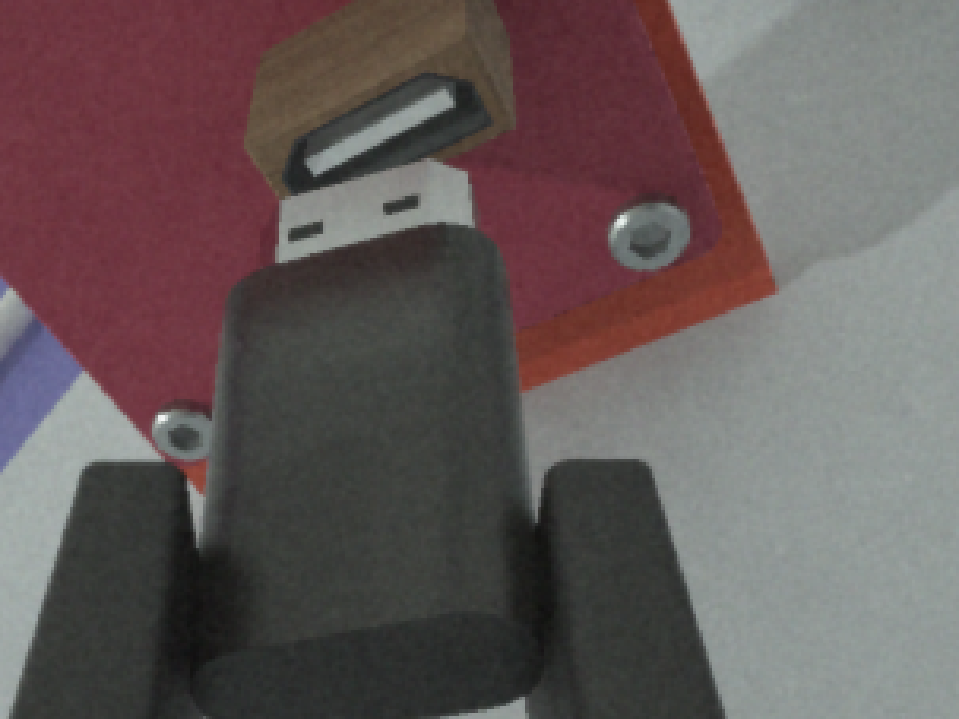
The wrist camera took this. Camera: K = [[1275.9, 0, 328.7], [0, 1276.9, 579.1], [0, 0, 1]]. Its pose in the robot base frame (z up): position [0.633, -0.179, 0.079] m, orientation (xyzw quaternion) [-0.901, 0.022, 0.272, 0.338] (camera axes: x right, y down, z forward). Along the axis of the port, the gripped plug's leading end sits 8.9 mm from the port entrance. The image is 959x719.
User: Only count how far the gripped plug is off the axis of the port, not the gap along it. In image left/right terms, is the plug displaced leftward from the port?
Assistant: Yes

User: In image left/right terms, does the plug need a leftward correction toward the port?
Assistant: No

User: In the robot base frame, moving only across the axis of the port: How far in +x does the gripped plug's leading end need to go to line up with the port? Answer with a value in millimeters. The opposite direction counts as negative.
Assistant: 0.4

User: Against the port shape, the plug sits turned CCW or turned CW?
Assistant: CW

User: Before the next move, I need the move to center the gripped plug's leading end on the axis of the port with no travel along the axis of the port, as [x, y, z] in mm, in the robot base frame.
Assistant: [0.4, 0.0, -0.5]

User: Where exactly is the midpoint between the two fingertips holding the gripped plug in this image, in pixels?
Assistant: x=364, y=561

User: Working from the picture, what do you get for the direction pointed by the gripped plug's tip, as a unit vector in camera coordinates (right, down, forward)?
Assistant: [0.02, -0.79, 0.62]

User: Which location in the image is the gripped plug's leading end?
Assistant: x=364, y=205

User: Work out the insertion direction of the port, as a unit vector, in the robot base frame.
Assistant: [-0.10, 0.99, 0.00]

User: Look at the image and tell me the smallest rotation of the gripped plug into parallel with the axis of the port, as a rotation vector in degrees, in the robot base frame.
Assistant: [-4, 0, 0]

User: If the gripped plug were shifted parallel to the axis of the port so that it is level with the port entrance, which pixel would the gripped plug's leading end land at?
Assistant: x=368, y=135

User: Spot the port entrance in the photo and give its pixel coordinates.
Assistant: x=377, y=139

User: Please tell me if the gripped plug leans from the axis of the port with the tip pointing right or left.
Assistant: Left

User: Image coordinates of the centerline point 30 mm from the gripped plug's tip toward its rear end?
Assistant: x=364, y=568

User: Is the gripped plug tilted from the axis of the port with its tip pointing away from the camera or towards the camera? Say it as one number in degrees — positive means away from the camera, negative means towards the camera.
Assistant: -4

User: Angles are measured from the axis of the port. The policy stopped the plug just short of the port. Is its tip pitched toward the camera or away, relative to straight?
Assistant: Its tip is pitched toward the camera.
